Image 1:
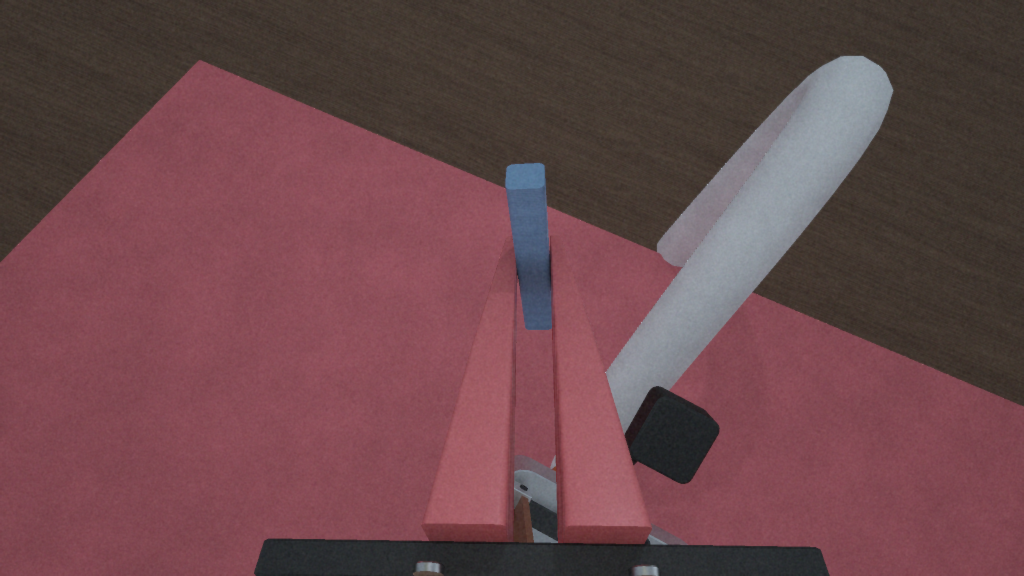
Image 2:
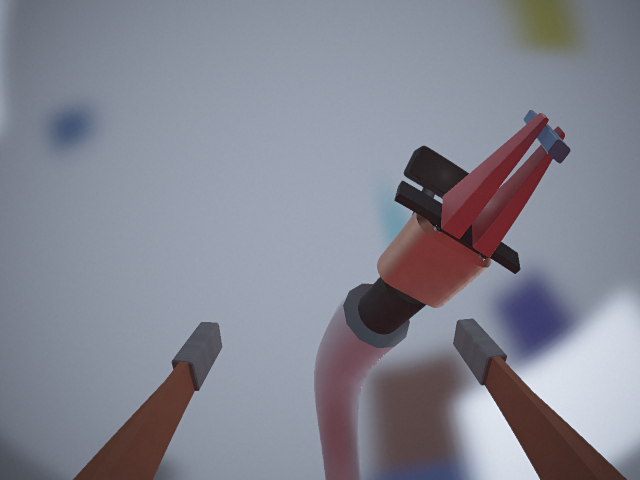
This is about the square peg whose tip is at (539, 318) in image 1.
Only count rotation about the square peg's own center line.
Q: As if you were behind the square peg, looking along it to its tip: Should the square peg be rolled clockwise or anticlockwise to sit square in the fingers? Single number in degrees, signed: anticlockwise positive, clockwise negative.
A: 1
